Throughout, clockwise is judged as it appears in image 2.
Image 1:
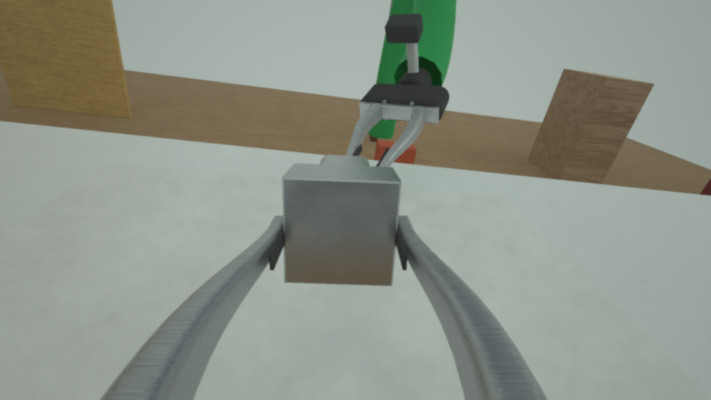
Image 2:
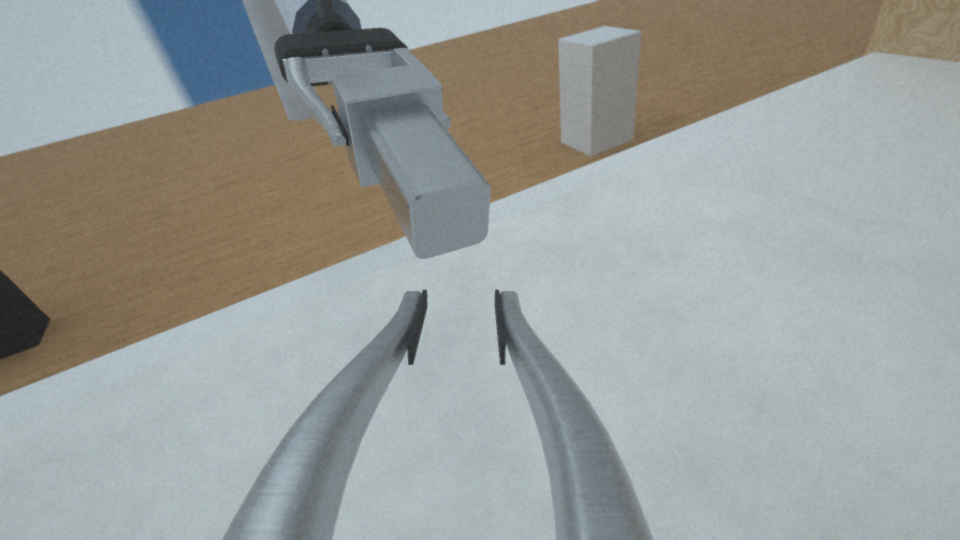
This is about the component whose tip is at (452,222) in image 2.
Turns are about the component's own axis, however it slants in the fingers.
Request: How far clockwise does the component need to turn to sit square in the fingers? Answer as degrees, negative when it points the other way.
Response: 2
